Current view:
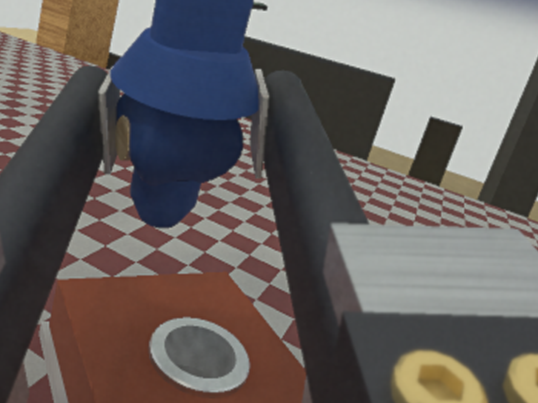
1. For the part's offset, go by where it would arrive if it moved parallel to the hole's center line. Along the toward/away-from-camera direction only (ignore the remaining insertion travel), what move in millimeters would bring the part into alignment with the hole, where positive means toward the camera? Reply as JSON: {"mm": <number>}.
{"mm": 12.4}

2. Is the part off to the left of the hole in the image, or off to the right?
It's off to the left.

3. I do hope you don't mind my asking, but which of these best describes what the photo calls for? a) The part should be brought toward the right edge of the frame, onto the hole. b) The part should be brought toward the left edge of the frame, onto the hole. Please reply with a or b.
a

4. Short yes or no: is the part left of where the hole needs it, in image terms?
Yes

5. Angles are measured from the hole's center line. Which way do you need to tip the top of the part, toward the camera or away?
away

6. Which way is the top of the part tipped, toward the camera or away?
toward

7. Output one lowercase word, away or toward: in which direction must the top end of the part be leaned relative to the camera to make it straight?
away
